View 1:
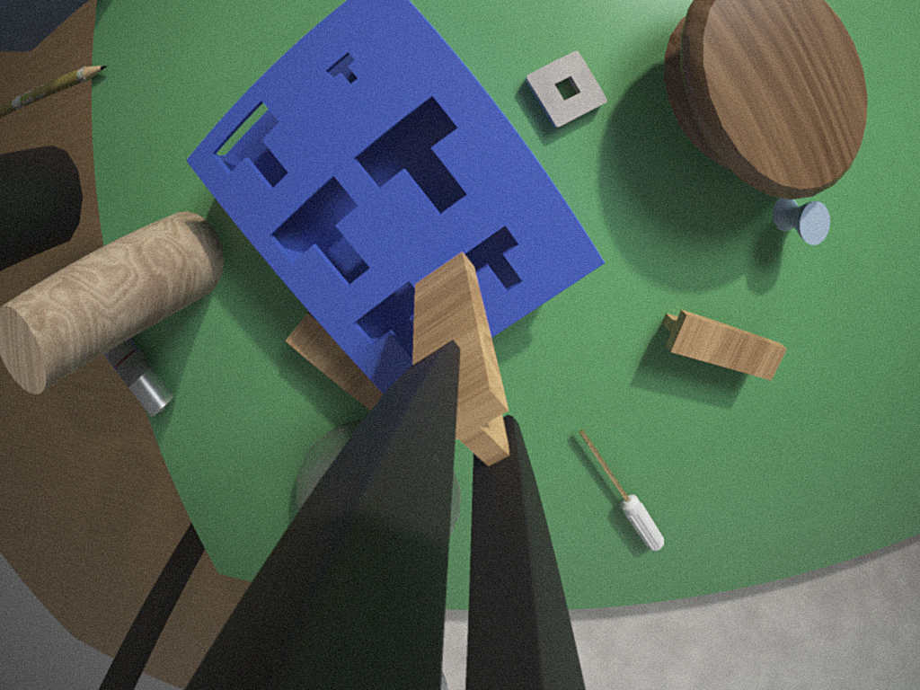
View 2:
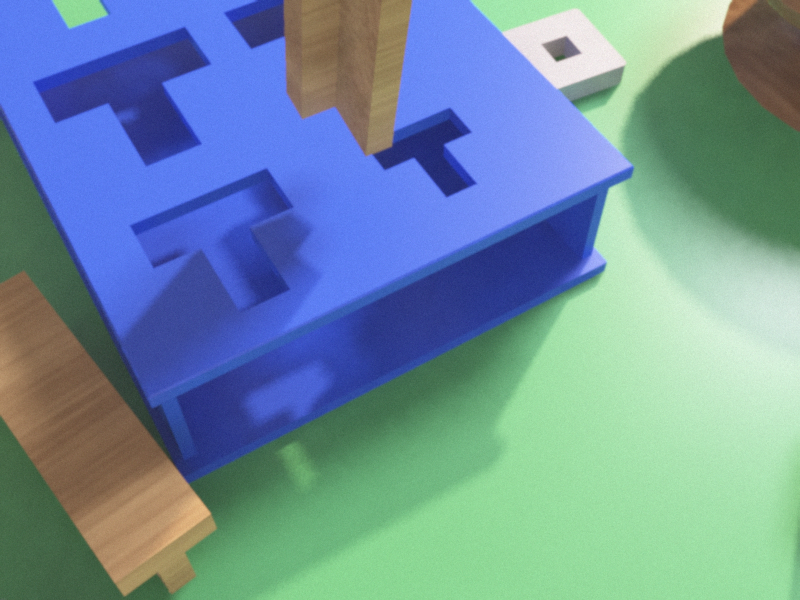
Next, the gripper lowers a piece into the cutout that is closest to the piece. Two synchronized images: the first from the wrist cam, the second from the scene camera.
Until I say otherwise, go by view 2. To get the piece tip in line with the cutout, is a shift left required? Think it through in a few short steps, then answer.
Tip at (354, 112), cutout at (434, 157)
Gap along the axis ≈ 15.8 mm
Pushed straight in, it lands at (357, 167)
Its miss has a component of 76.6 px left
Scale that way ≈ 4.75 px/mm
Offset = 76.6 / 4.75 = 16.1 mm
Final answer: No
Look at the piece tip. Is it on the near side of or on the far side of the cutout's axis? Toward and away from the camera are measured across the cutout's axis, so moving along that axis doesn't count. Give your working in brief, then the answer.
View 2: tip at (354, 112), cutout at (434, 157)
View 1: tip at (455, 288), cutout at (498, 264)
Let g be the gap along the axis, d the offset away from view 2's camera, and s the offset to the right in view 2
s ≈ -16.1 mm
In view 2 it looks 8.0 mm out along the axis: 0.69 g + 0.73 d + 0.04 s = 8.0
In view 1 it looks 5.6 mm out along the axis: 0.26 g - 0.96 d + 0.08 s = 5.6
Solving: g = 15.6 mm, d = -2.9 mm
Final answer: Near side
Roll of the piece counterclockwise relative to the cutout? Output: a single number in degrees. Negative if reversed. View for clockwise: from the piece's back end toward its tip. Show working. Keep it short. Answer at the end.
Across its tip, its midline runs from (308, 130) to (399, 95)
Matched to the cutout, that would run from (309, 131) to (398, 94)
So it's rolled about 1° clockwise
Final answer: -1
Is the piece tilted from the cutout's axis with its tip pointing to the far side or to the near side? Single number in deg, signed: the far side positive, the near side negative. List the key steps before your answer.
If it were straight, the piece would be seen about 46° from end-on
It's seen about 36° from end-on
Its back end leans 46 - 36 = 10° to the near side, so its tip points to the far side
Final answer: 10
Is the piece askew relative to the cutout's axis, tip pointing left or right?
Left
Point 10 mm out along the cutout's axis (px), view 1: (499, 271)
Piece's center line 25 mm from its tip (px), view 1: (460, 325)
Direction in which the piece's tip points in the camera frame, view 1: [-0.07, -0.56, 0.83]
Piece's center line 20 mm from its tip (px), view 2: (360, 45)
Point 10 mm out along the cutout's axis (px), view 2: (435, 123)
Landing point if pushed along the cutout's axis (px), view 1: (457, 276)
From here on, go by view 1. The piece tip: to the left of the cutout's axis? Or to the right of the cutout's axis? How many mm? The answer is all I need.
15.8 mm left
